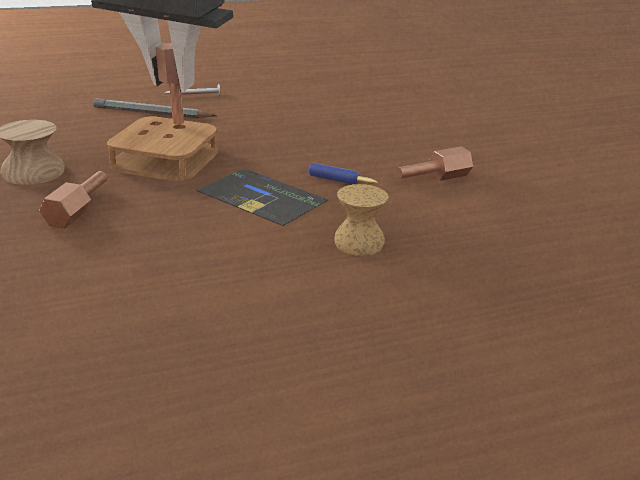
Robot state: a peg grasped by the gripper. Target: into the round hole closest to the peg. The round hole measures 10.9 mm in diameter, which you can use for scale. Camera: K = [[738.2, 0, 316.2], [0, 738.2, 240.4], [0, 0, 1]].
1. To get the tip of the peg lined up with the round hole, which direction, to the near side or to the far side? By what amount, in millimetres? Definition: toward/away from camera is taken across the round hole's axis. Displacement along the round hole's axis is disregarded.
Unclear from this view: somewhere between 6 mm to the near side and 4 mm to the far side. A closer look or another angle would help.

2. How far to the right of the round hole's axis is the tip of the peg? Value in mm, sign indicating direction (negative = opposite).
0

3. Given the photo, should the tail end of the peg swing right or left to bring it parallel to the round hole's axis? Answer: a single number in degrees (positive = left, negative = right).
-2

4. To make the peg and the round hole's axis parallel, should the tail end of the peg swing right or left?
right

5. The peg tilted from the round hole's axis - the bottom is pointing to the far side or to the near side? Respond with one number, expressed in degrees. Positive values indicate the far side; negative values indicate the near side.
-2
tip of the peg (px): (178, 122)
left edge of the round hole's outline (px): (172, 127)
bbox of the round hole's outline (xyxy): [172, 124, 185, 129]
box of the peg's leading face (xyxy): [173, 120, 184, 124]
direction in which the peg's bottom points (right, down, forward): [0.01, 0.88, 0.47]
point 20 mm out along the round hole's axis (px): (178, 104)
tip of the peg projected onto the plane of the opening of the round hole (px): (178, 126)
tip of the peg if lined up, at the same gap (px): (179, 122)
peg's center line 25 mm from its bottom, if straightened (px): (176, 93)
